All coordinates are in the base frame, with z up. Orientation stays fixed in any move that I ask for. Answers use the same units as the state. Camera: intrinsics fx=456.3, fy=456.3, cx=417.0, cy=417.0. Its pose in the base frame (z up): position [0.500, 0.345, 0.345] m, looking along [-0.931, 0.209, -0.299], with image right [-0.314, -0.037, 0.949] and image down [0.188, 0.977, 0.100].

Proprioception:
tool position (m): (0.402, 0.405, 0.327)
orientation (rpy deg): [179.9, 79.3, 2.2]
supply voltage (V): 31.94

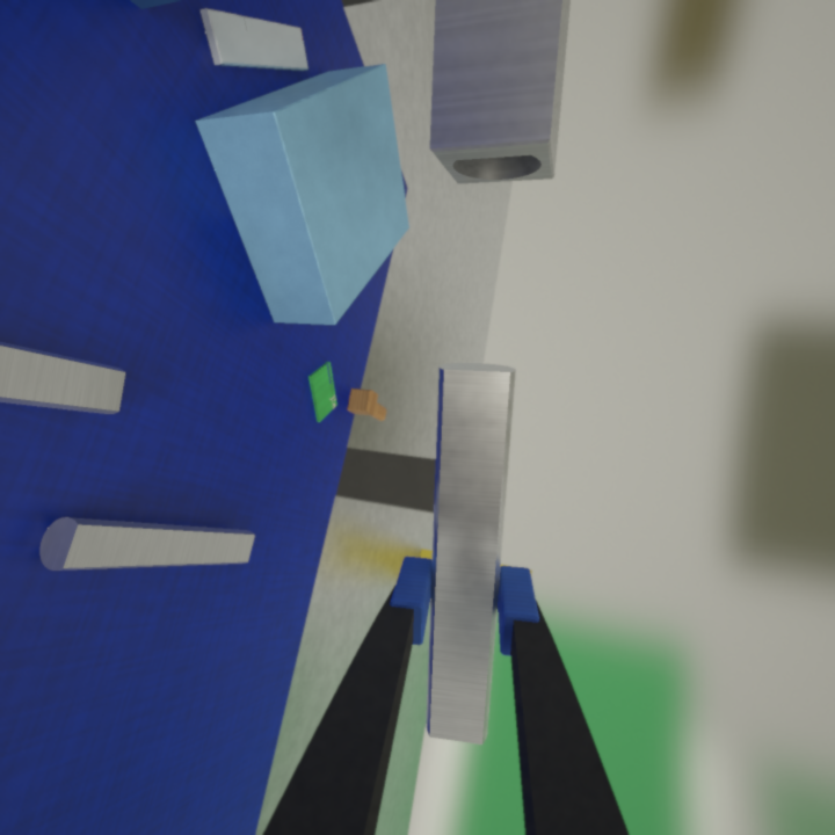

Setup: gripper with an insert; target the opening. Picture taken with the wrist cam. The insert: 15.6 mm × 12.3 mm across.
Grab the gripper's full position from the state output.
(0.402, 0.405, 0.327)
